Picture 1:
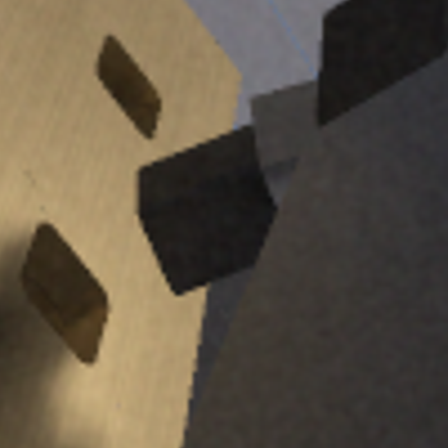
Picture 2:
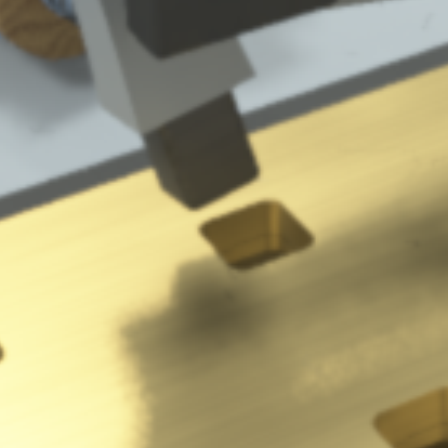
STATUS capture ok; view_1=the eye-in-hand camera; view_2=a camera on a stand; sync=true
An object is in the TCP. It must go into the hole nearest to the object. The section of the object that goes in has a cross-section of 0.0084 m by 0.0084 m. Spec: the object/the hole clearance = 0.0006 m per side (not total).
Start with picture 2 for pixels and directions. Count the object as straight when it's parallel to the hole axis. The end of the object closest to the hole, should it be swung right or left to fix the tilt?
It should be swung left.

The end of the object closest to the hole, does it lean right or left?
It leans right.

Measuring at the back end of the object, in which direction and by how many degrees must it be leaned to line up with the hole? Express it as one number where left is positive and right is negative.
-14.6°

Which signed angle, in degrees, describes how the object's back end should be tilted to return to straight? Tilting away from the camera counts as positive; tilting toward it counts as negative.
-8.8°

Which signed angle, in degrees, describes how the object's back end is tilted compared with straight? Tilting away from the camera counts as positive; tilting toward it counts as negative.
+8.8°

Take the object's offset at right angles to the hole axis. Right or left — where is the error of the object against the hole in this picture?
Left

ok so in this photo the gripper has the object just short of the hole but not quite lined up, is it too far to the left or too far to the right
too far to the left

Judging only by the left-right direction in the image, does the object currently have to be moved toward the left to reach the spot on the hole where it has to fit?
No
